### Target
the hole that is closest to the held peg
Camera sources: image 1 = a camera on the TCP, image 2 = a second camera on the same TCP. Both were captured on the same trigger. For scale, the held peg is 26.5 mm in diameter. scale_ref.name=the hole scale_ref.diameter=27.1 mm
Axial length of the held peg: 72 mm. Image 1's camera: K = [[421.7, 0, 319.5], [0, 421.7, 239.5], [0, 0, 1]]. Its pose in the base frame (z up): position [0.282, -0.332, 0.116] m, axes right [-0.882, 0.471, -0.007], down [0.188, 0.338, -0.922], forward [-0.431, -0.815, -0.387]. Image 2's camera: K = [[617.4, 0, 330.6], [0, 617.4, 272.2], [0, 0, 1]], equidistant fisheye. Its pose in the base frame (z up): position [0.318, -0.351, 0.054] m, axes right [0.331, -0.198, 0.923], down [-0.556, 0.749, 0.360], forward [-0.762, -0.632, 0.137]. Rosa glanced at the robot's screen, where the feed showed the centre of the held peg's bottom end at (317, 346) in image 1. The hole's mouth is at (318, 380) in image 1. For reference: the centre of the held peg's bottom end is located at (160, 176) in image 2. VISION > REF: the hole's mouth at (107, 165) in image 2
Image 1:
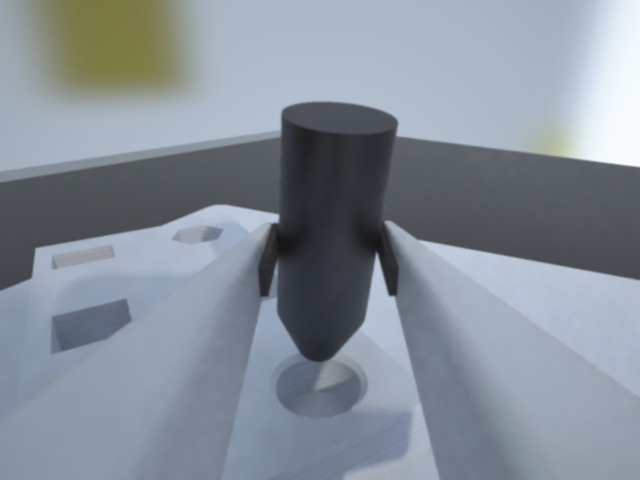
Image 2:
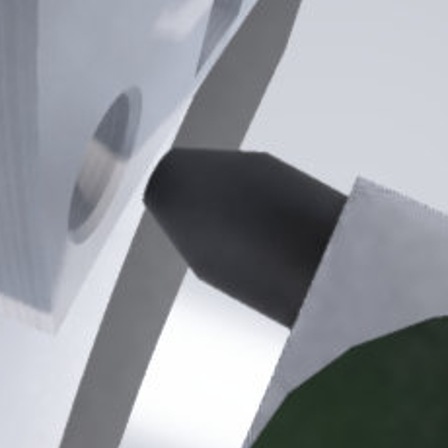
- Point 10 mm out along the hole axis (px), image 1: (318, 354)
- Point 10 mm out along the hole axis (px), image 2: (156, 184)
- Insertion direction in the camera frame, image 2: [-0.92, -0.36, -0.14]
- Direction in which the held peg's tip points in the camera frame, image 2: [-0.88, -0.48, -0.03]
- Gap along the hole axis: 10 mm
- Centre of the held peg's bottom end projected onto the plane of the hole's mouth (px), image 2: (115, 159)
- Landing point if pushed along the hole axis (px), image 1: (318, 370)
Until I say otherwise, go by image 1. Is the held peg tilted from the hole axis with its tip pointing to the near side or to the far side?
Far side
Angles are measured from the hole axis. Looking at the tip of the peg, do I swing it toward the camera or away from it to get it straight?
Toward
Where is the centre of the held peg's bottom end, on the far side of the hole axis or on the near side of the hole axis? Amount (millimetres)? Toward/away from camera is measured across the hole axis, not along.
5 mm to the far side
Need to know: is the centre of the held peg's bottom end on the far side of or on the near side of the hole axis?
Far side
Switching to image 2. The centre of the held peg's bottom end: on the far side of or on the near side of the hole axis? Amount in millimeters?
4 mm to the far side
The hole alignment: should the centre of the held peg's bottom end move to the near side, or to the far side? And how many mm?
4 mm to the near side
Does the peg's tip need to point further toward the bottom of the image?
Yes
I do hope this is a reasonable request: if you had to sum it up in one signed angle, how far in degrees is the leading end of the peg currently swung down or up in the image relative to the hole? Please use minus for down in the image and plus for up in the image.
+7.1°
